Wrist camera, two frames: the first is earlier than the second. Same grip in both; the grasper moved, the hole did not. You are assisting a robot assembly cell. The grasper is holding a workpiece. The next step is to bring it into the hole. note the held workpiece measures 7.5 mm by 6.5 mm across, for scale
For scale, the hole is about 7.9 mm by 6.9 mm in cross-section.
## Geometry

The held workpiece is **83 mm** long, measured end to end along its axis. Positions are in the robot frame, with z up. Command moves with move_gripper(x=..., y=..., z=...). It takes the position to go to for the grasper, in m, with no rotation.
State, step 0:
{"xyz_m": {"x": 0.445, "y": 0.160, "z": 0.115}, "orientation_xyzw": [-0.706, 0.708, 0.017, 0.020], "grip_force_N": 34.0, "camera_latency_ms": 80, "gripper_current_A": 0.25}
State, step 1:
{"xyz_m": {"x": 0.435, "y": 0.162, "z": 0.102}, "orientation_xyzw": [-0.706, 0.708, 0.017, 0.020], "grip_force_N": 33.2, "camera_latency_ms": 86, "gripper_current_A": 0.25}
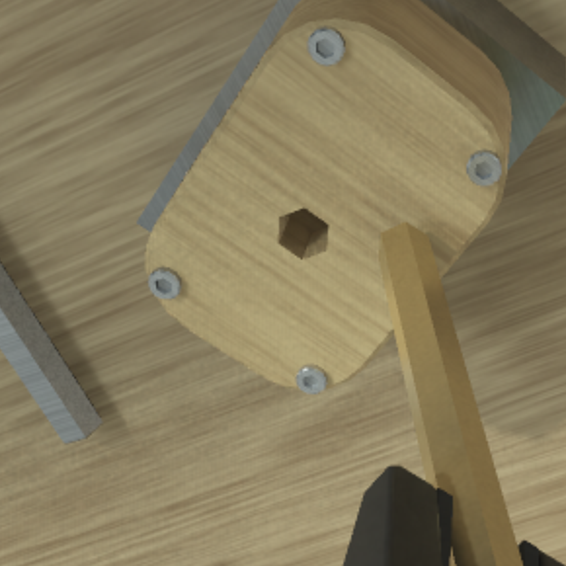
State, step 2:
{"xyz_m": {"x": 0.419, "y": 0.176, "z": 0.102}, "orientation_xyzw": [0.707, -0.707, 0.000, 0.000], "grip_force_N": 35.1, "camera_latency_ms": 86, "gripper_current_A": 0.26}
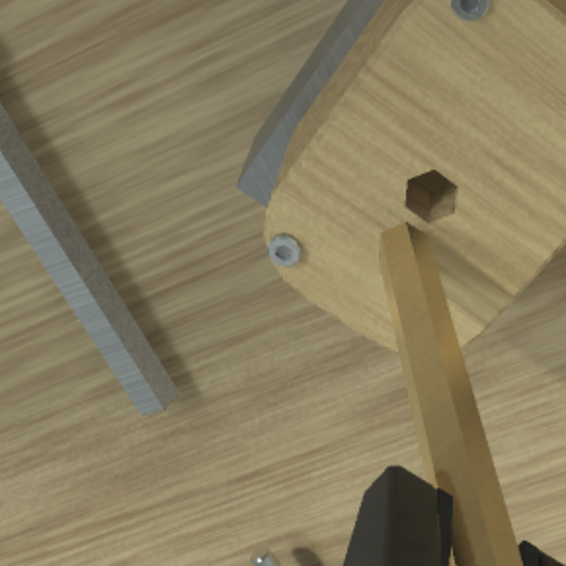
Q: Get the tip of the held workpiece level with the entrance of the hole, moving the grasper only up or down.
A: move_gripper(x=0.419, y=0.176, z=0.099)
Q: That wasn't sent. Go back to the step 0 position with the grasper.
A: move_gripper(x=0.445, y=0.160, z=0.115)
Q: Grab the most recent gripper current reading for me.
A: 0.26 A
